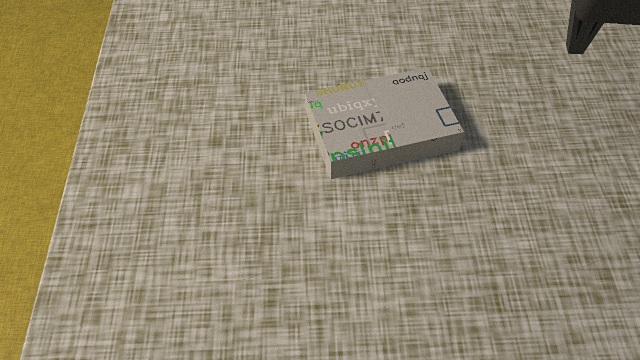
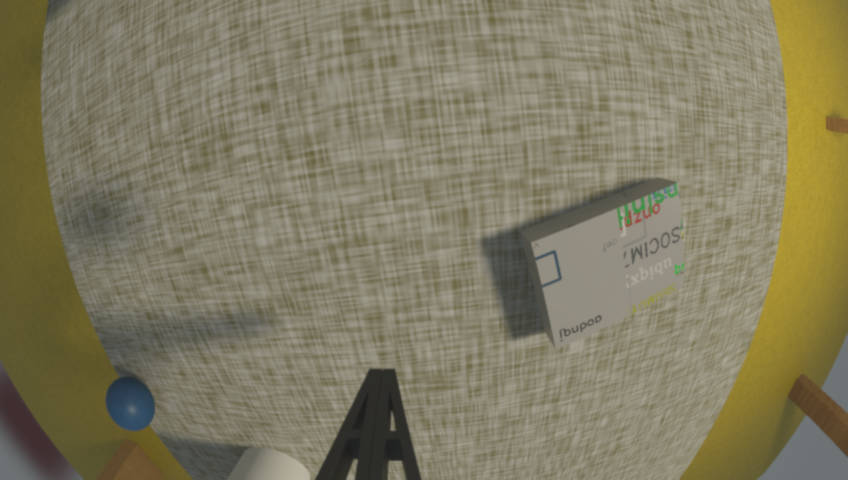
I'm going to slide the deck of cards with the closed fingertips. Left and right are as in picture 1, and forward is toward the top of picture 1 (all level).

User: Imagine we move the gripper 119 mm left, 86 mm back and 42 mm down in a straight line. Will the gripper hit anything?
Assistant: No.
